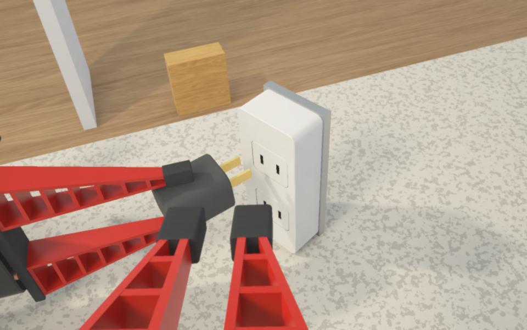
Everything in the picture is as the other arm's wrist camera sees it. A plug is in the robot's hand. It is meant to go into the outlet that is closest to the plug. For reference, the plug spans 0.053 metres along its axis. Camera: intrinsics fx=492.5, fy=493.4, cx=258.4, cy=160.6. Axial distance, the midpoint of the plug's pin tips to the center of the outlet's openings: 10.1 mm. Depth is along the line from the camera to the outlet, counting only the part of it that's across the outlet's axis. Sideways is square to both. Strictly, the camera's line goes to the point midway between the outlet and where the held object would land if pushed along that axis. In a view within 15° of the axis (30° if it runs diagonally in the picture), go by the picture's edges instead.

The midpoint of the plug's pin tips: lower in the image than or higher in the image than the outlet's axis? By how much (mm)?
7.8 mm higher
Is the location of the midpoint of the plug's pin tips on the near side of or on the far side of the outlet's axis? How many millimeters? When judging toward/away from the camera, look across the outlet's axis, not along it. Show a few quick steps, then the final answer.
Tip at (245, 165), outlet at (269, 164)
Gap along the axis ≈ 10.1 mm
Pushed straight in, it lands at (257, 156)
Its miss has a component of 4.9 px to the far side
Scale that way ≈ 0.85 px/mm
Offset = 4.9 / 0.85 = 5.8 mm
=> 5.8 mm to the far side
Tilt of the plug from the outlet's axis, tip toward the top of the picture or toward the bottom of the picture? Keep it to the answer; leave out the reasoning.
Down
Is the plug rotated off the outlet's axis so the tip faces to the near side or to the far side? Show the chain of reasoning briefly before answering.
If it were straight, the plug would be seen about 62° from end-on
It's seen about 74° from end-on
Its rear end leans 74 - 62 = 12° to the far side, so its tip points to the near side
=> Near side
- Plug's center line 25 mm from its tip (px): (207, 186)
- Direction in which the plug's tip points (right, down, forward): [0.84, -0.45, 0.30]
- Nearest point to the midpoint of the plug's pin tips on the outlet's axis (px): (257, 173)
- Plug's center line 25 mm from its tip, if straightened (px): (213, 189)
